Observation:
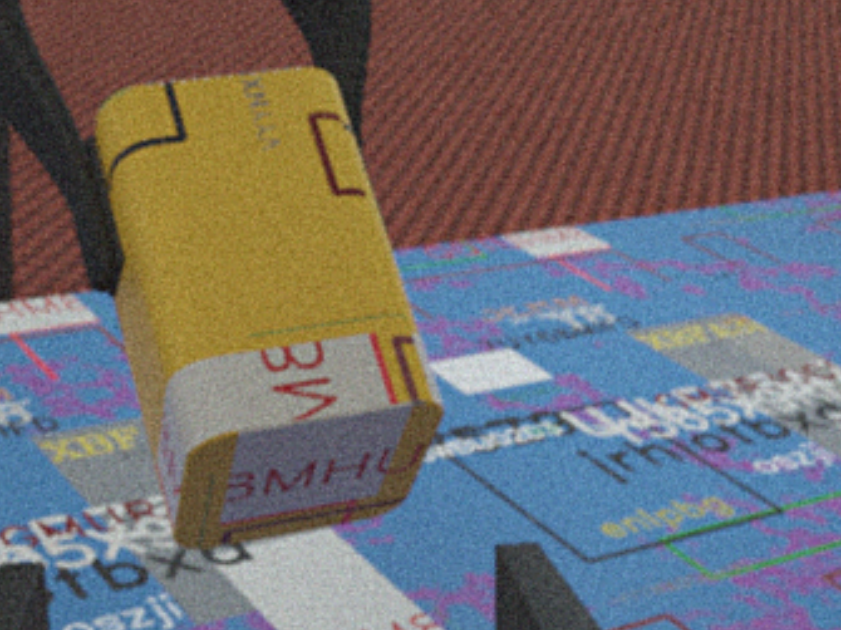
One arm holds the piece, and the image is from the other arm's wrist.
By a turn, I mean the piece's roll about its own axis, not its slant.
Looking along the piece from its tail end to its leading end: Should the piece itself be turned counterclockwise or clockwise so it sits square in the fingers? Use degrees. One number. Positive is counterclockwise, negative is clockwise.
6
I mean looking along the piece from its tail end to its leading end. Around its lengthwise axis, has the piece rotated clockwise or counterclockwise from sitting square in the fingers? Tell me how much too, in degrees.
Clockwise, 6°
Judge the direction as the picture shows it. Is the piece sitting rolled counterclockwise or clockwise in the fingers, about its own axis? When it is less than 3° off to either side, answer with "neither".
Counterclockwise
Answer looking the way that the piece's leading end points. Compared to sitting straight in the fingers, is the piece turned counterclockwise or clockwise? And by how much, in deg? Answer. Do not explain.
Clockwise, 6°
